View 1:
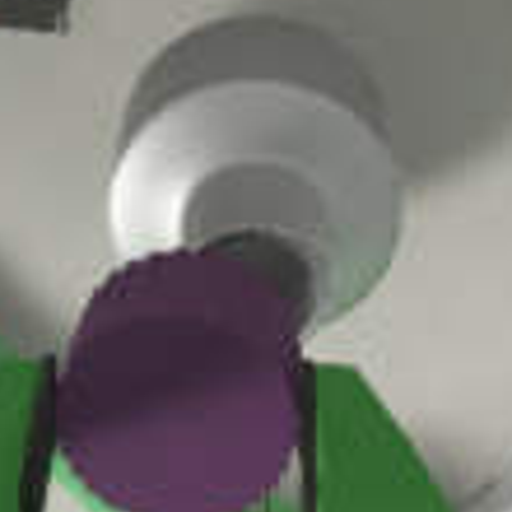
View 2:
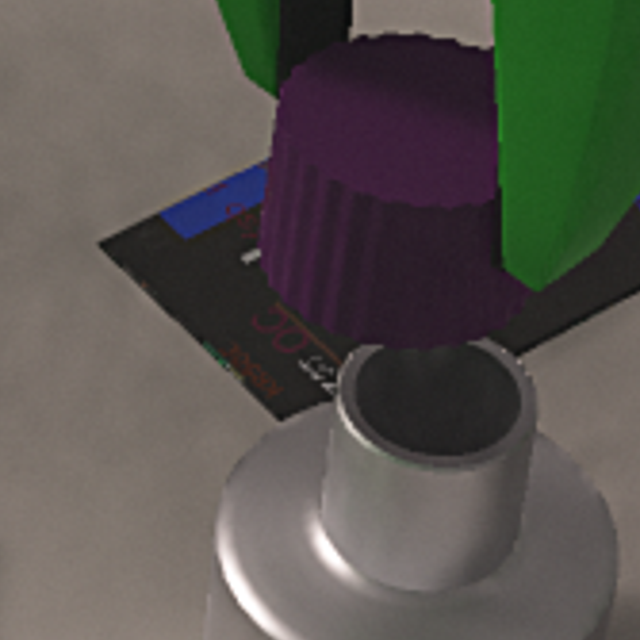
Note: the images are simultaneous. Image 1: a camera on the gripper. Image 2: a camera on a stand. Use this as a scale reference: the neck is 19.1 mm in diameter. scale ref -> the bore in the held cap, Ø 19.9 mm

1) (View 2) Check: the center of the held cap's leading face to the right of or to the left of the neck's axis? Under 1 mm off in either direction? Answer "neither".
Left
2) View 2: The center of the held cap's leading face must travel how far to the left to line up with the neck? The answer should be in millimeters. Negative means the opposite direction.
-6
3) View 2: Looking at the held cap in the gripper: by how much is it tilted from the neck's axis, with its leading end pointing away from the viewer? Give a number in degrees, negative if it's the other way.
-6
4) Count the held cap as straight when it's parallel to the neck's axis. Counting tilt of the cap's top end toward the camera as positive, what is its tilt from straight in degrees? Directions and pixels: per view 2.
-6°
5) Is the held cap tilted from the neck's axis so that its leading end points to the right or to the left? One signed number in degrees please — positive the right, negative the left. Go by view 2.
-1
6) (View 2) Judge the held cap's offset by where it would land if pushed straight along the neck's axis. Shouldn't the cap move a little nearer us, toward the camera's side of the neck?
Yes
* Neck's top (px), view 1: [253, 295]
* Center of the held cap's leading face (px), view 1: [188, 350]
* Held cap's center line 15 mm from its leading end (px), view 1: [175, 417]
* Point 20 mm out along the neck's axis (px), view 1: [251, 390]
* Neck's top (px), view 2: [437, 395]
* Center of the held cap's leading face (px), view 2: [395, 259]
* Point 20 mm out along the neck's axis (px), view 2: [459, 244]
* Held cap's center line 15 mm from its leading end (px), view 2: [417, 132]
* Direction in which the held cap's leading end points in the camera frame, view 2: [-0.05, 0.76, 0.65]
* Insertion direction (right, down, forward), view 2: [-0.01, 0.70, 0.72]
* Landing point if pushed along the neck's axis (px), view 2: [383, 353]
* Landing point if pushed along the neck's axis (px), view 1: [193, 294]
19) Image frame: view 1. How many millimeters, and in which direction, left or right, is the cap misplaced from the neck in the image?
7 mm, left
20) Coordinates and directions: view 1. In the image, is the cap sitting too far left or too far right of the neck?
Left
